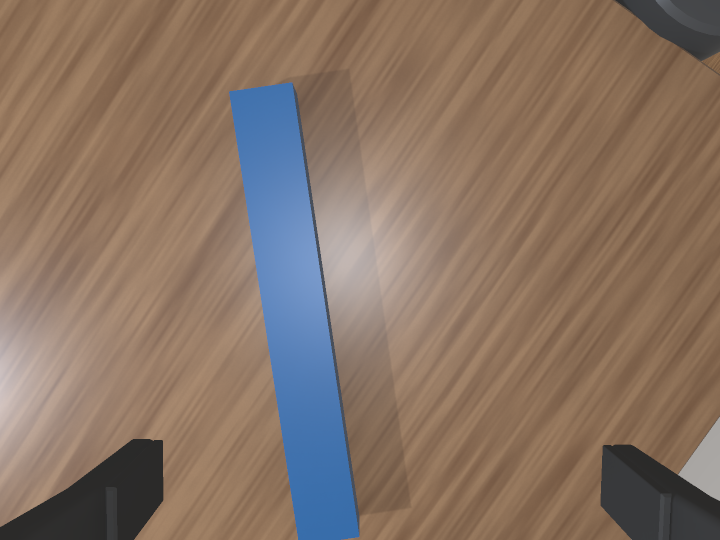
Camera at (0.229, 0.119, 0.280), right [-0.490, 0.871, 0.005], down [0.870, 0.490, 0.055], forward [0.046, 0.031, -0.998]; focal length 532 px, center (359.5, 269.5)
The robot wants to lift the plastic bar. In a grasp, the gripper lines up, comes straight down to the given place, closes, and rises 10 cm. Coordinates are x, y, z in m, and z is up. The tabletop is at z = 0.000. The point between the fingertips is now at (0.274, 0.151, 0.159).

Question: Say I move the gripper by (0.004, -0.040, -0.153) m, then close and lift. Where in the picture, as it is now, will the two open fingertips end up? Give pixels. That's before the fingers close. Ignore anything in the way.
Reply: (200, 313) and (396, 316)

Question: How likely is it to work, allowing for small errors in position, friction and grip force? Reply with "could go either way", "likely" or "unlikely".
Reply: likely

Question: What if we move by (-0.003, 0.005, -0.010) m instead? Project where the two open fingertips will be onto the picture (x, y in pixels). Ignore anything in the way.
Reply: (200, 452) and (605, 457)

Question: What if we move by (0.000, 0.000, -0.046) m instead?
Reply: (216, 407) and (534, 411)
